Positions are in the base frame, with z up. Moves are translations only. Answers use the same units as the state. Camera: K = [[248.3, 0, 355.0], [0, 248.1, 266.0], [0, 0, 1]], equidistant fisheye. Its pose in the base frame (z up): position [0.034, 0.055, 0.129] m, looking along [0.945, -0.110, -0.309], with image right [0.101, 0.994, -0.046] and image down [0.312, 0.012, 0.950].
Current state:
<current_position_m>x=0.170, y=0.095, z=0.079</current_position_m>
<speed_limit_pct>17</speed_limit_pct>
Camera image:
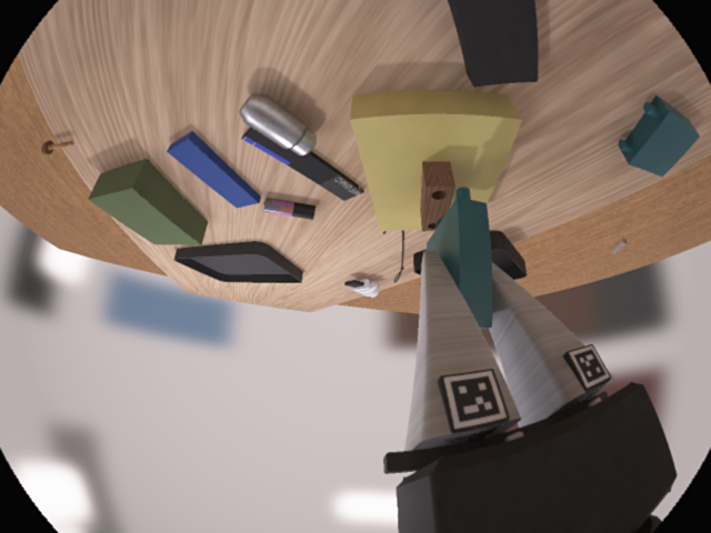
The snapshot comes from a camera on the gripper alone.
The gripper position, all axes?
x=0.170, y=0.095, z=0.079

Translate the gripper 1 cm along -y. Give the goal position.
x=0.170, y=0.085, z=0.079
